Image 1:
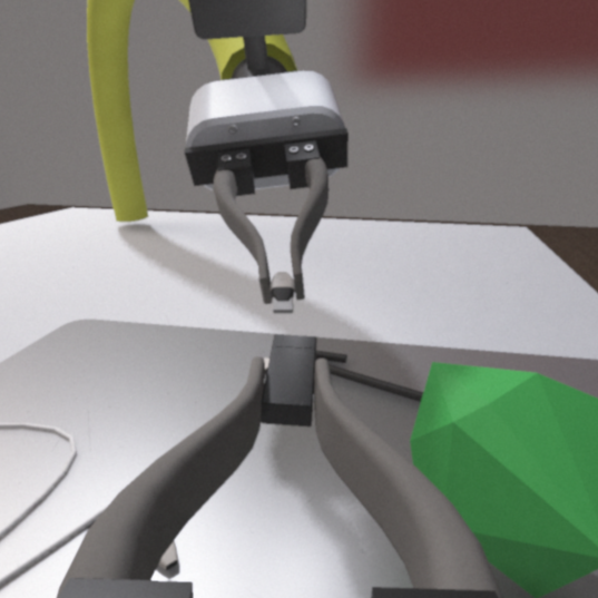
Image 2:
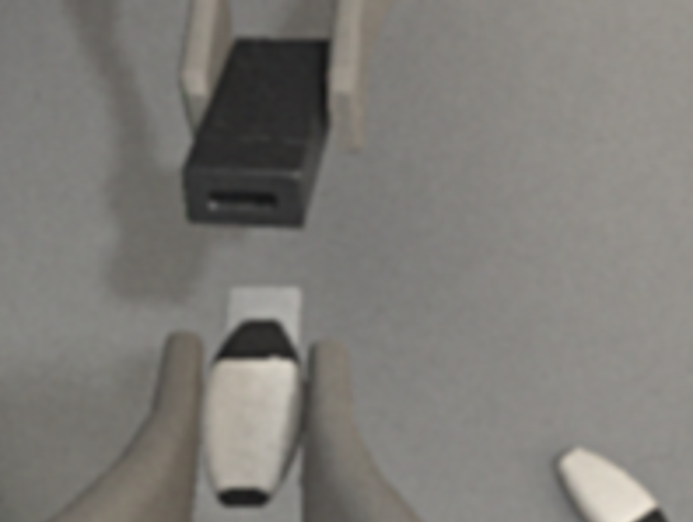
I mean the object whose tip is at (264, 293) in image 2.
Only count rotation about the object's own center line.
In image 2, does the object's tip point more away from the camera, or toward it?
away
